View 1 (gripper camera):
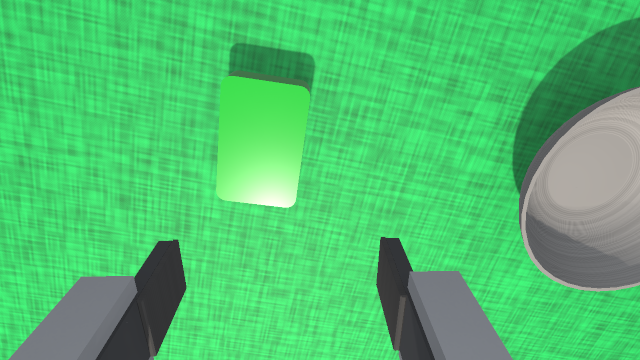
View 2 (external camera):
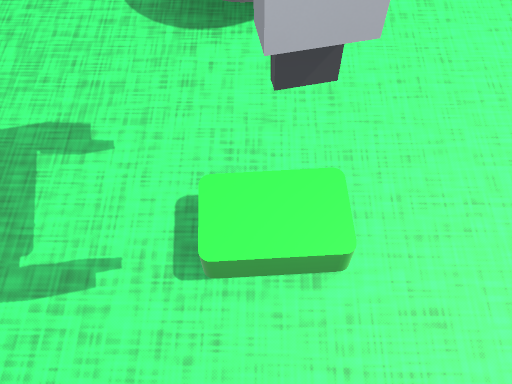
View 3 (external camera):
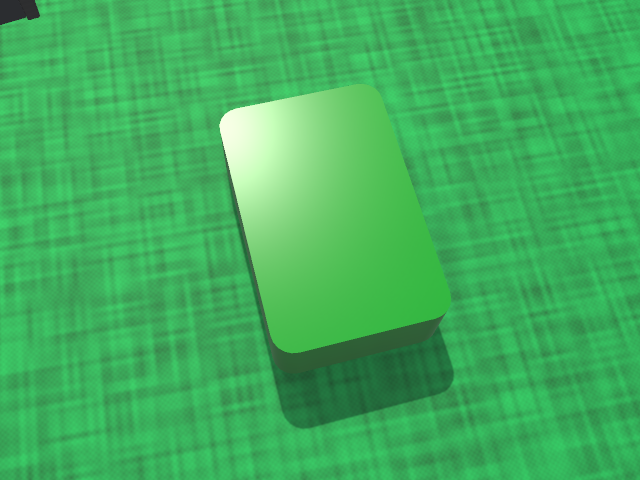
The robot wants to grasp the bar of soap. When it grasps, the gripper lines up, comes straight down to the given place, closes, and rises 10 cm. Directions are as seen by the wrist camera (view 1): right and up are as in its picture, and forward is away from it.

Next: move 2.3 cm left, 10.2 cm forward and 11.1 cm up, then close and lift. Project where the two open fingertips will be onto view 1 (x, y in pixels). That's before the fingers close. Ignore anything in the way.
(206, 61) and (319, 61)

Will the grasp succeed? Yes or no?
No
